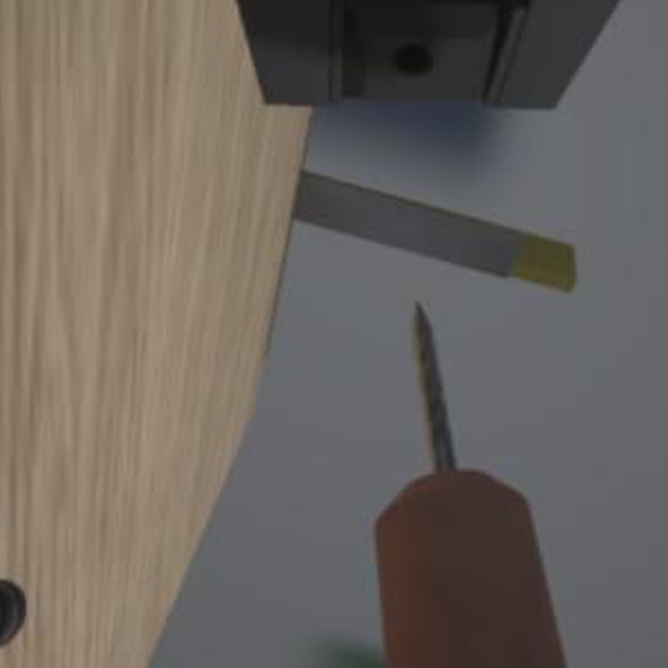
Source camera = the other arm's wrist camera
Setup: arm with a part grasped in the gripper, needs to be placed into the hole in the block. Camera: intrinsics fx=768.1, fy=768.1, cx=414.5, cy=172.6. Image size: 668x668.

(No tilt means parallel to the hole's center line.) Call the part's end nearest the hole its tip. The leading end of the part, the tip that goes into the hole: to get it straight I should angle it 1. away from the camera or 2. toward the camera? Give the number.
2
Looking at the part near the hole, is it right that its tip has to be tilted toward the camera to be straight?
Yes
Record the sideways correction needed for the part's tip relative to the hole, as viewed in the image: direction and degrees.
Right, 4°
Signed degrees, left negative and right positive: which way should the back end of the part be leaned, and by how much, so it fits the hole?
-4°
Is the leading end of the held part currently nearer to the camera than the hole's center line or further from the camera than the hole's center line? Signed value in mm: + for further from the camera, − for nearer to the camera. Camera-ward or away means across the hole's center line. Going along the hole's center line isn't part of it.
2.5
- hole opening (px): (412, 62)
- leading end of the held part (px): (417, 302)
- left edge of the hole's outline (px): (392, 63)
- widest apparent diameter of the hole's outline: 40 px
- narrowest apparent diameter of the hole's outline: 28 px
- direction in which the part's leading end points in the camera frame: [-0.13, -0.69, 0.71]
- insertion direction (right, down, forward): [-0.06, -0.81, 0.59]
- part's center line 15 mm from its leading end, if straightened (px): (429, 482)
